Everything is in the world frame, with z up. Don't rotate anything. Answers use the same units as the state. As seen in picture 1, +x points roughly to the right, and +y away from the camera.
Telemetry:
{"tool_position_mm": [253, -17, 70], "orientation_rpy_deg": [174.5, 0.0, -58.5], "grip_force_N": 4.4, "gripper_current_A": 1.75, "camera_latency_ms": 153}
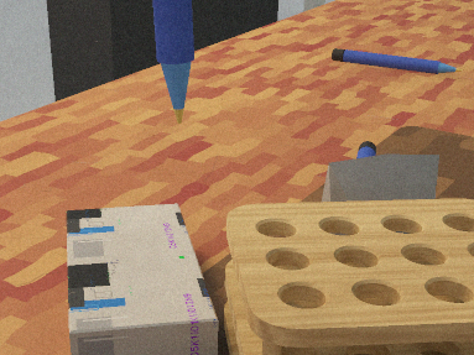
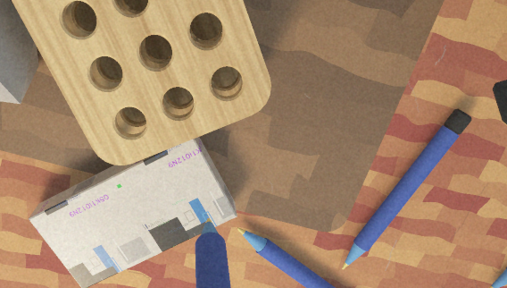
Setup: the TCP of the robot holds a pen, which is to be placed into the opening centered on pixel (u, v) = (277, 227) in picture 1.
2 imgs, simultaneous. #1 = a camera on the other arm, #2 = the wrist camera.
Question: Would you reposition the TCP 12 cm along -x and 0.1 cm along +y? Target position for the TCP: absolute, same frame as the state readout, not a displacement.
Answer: [133, -16, 70]
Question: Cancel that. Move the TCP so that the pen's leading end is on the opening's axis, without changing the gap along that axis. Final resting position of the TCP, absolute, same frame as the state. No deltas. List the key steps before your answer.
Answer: Now at [253, -17, 70]
Move by [31, 19, 0]
x: 253 + 31 = 284
y: -17 + 19 = 2
z: 70 + 0 = 70
Final answer: [284, 2, 70]
